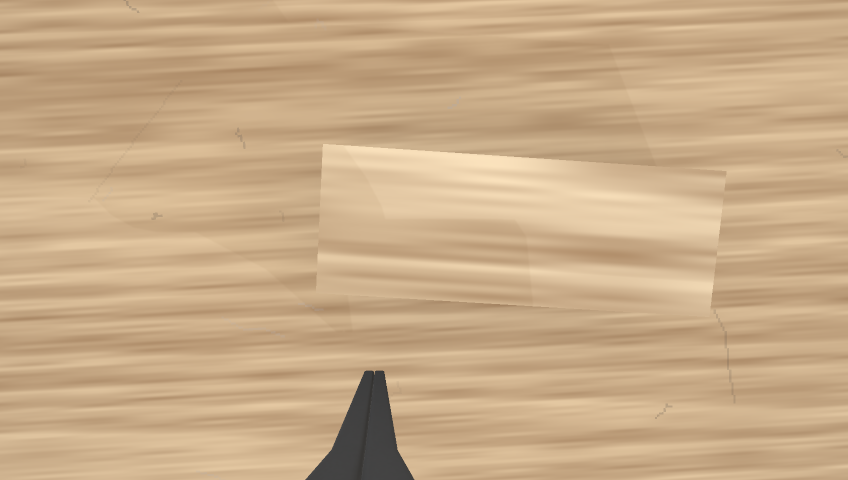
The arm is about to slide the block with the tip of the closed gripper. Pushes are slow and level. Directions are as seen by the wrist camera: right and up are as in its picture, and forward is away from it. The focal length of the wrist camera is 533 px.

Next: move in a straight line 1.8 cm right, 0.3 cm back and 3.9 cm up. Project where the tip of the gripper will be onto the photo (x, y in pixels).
(445, 243)

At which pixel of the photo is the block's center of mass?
(507, 227)

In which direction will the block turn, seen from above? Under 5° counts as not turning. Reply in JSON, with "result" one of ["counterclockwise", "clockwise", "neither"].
{"result": "clockwise"}

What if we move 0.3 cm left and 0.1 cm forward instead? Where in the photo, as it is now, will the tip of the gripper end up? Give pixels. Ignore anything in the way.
(364, 392)

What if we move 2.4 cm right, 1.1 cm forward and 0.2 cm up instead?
(467, 373)

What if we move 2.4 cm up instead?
(377, 300)

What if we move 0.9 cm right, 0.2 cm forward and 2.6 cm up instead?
(409, 292)

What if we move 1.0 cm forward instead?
(380, 384)
